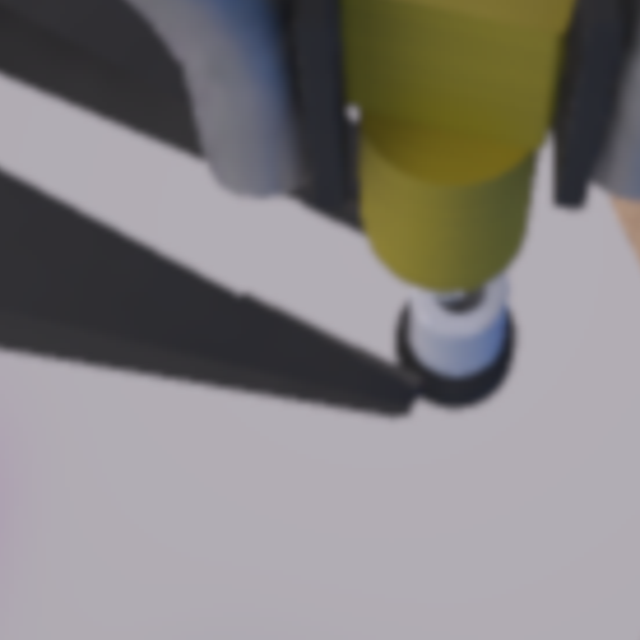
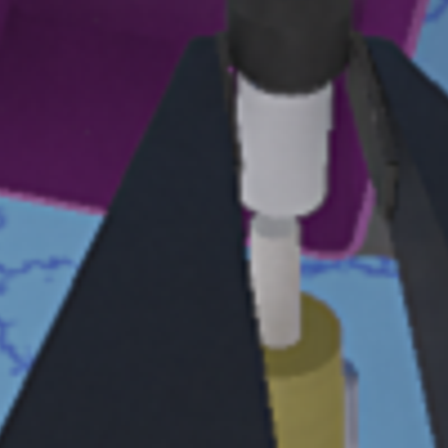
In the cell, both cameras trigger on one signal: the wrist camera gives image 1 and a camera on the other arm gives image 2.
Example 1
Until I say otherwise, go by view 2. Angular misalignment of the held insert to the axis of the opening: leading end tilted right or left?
left
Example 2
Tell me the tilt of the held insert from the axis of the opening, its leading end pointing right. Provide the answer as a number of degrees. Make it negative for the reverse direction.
-4
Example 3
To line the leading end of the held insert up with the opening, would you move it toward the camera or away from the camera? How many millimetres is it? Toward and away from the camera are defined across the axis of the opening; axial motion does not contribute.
1.5 mm away
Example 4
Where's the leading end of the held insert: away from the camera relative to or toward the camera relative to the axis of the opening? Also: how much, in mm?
1.5 mm toward
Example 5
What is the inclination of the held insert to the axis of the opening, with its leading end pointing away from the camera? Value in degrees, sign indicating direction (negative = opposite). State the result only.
1
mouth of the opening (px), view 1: (459, 287)
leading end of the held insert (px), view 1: (443, 275)
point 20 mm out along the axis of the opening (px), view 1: (464, 211)
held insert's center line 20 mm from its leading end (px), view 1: (448, 179)
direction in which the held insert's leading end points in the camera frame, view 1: [0.01, 0.39, 0.92]
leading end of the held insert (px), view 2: (274, 224)
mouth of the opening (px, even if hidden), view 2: (278, 191)
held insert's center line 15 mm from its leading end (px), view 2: (277, 347)
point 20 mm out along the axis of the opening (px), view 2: (270, 350)
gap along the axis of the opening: 2.9 mm
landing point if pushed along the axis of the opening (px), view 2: (275, 200)
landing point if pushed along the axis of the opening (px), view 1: (442, 285)
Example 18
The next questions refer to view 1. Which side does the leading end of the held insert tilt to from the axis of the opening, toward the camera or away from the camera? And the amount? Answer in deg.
4° toward
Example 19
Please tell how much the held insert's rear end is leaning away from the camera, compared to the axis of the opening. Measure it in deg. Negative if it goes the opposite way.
4
